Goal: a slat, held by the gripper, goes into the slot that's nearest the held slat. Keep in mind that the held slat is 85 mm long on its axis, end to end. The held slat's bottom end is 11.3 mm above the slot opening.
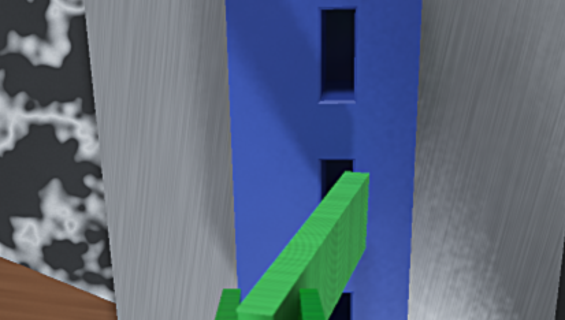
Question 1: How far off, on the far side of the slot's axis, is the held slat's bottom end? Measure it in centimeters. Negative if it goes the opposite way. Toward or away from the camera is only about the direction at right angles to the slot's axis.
-0.1
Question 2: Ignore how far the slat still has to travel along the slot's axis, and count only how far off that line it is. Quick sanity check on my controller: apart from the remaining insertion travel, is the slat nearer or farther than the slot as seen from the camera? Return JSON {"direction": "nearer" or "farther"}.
{"direction": "nearer"}
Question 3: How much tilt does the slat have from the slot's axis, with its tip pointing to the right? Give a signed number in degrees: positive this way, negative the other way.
10
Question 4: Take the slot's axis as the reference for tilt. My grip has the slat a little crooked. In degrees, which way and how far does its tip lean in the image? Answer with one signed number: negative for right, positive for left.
-10°
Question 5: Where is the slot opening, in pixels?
[336, 201]
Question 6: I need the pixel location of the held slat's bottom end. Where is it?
[355, 210]
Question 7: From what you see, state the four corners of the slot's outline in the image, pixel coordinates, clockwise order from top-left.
[320, 160], [353, 160], [351, 240], [320, 240]
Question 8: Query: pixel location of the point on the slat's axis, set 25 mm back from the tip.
[334, 243]
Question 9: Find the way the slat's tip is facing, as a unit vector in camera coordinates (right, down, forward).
[0.29, -0.38, 0.87]
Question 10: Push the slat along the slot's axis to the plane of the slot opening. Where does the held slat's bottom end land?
[356, 197]
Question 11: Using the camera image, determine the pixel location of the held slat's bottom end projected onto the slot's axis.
[335, 214]
